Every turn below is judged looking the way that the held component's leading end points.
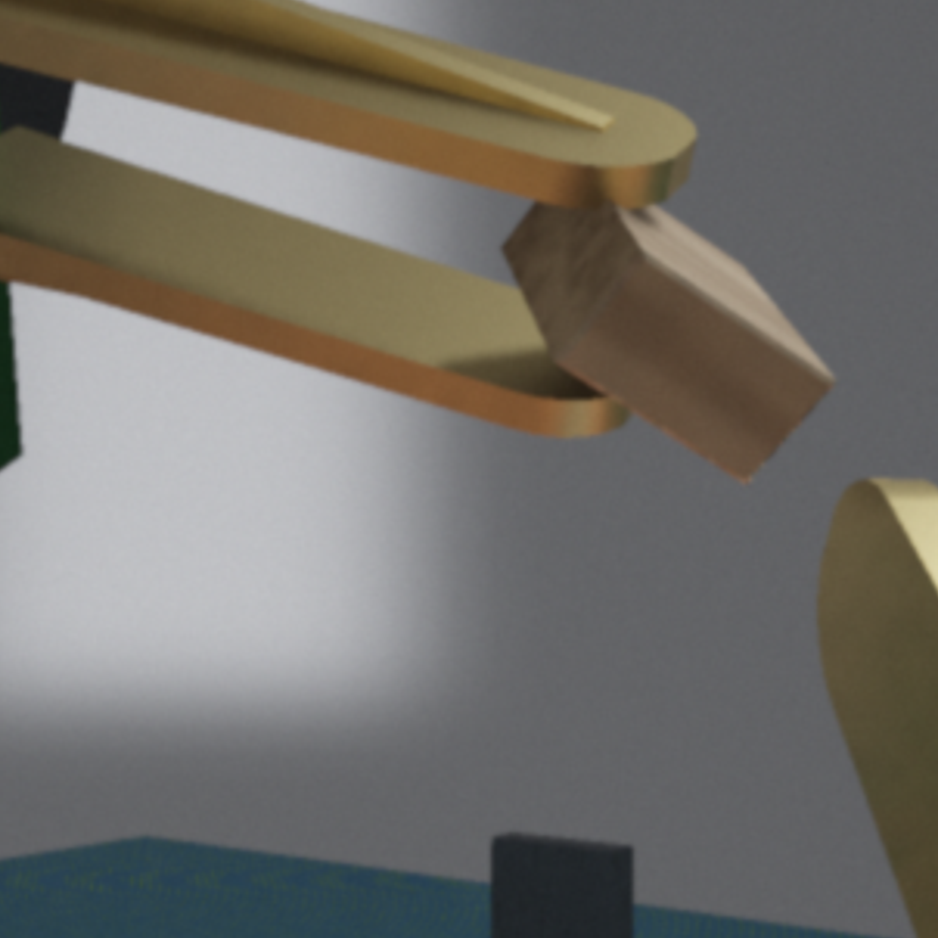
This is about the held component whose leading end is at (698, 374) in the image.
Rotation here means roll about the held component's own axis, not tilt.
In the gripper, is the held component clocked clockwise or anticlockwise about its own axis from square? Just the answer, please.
Anticlockwise
